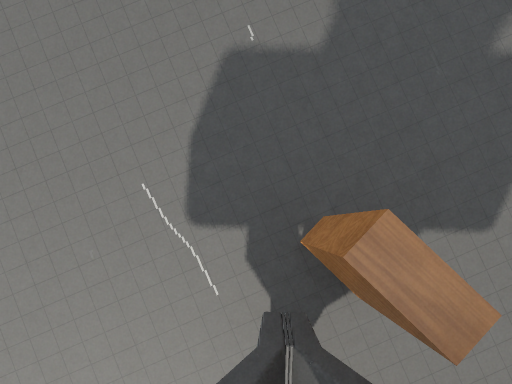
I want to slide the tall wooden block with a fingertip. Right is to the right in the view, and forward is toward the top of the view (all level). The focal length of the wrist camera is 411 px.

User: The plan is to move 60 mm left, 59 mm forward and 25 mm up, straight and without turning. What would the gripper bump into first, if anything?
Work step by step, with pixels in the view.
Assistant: Path of the gripper's tip: [283, 344] to [63, 143]
Height above the table: 14 mm to 39 mm
Nothing is in the way.
Answer: Nothing
